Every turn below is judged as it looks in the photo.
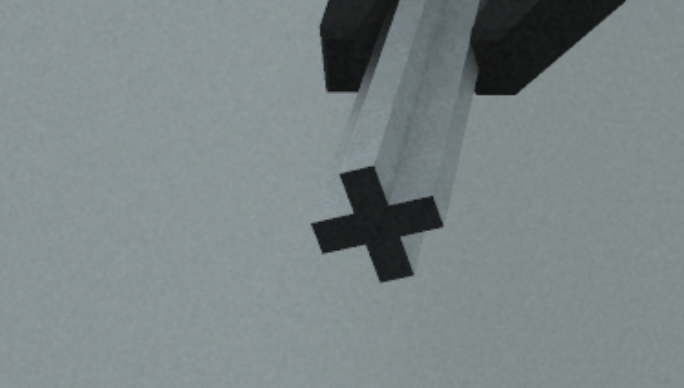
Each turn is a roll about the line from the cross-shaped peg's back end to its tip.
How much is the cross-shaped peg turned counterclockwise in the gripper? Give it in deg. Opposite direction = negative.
+12
